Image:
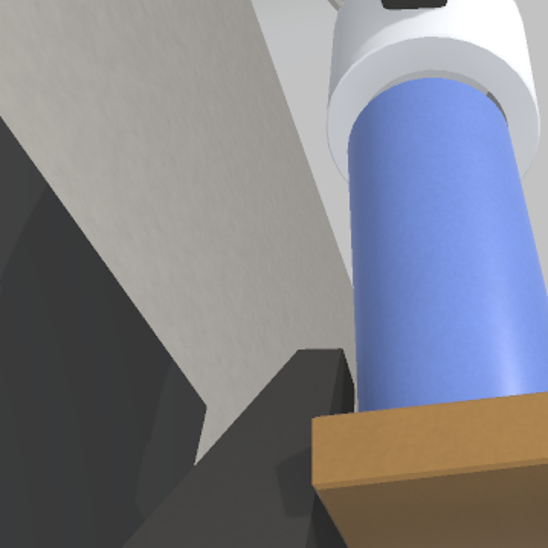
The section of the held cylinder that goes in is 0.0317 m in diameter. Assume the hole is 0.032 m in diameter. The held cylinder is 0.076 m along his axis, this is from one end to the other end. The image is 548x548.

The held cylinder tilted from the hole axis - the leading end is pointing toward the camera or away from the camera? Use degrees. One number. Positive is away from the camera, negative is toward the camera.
0
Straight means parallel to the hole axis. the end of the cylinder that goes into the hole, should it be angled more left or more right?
right
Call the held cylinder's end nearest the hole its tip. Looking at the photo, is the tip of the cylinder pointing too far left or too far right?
It's pointing too far left.
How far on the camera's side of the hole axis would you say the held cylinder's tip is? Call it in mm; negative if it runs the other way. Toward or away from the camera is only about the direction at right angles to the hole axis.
6.7
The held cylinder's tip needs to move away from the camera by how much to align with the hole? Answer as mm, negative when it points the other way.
6.7
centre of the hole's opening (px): (434, 141)
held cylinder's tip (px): (430, 155)
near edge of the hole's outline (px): (431, 69)
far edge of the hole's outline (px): (436, 200)
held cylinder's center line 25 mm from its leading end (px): (443, 250)
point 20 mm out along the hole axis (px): (437, 208)
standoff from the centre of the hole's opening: 12.7 mm
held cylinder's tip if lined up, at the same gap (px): (436, 182)
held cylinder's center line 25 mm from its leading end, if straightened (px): (434, 250)
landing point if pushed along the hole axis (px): (428, 113)
